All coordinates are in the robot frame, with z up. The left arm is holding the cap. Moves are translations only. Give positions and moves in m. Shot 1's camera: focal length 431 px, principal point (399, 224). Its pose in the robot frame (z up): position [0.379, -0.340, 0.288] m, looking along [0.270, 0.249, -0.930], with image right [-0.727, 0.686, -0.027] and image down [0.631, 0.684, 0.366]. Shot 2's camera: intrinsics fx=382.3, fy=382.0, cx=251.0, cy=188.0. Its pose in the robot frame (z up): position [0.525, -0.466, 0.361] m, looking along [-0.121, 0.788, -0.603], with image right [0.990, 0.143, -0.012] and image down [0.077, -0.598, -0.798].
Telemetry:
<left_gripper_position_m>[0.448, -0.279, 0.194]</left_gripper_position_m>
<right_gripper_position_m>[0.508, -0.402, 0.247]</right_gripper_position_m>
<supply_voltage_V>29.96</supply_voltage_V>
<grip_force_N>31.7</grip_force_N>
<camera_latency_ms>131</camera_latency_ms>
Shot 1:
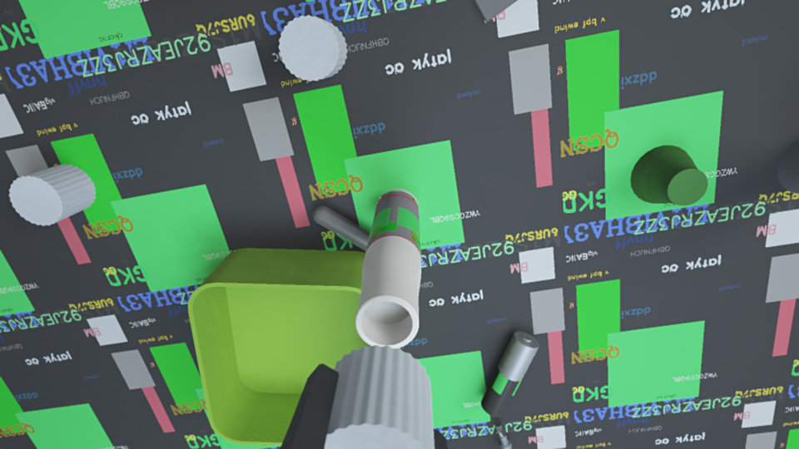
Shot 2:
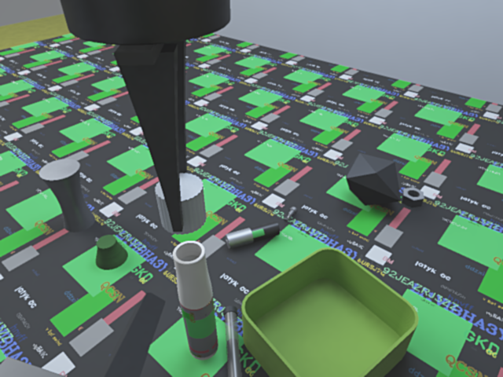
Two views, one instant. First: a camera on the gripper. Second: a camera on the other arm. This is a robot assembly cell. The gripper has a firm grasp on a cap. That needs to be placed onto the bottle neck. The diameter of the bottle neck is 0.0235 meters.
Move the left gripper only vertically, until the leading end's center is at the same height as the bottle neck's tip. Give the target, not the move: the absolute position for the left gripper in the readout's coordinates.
[0.448, -0.279, 0.162]
